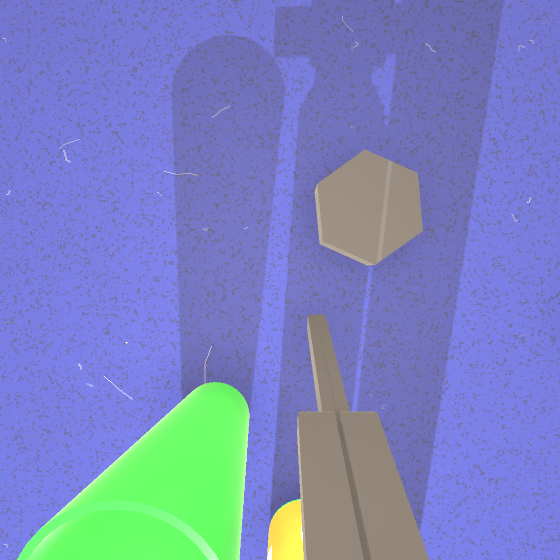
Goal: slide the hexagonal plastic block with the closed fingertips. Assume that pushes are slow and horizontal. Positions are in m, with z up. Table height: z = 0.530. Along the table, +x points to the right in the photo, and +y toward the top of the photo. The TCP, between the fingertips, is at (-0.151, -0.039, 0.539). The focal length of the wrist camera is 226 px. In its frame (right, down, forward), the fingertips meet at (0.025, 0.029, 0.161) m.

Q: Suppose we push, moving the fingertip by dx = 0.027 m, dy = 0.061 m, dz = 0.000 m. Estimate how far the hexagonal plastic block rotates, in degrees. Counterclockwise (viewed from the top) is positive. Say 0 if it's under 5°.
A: 0

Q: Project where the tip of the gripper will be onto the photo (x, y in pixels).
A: (354, 234)
